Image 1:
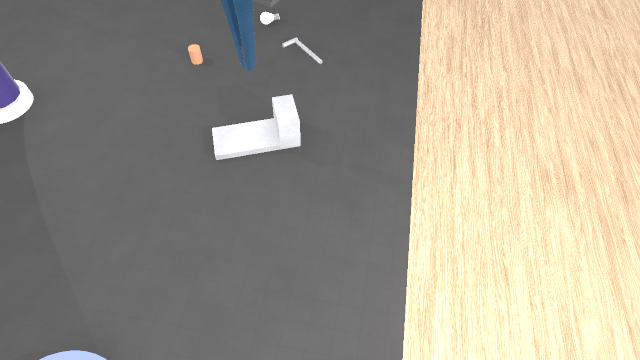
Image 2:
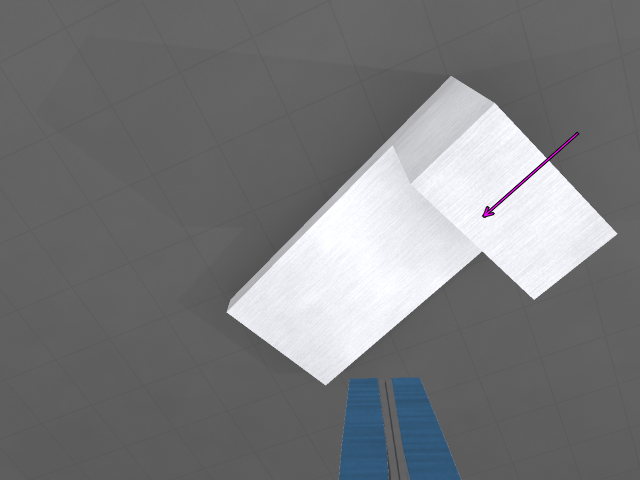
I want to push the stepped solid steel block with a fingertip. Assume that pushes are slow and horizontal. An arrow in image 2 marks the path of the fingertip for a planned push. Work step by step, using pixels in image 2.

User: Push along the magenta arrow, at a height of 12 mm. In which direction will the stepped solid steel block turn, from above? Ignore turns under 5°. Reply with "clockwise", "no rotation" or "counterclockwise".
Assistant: Center of mass: [433, 218]
Path: [577, 133] to [484, 215]
Looking along the push, its line passes 17 mm left of the center of mass.
Pushing on the left turns it clockwise.
Answer: clockwise
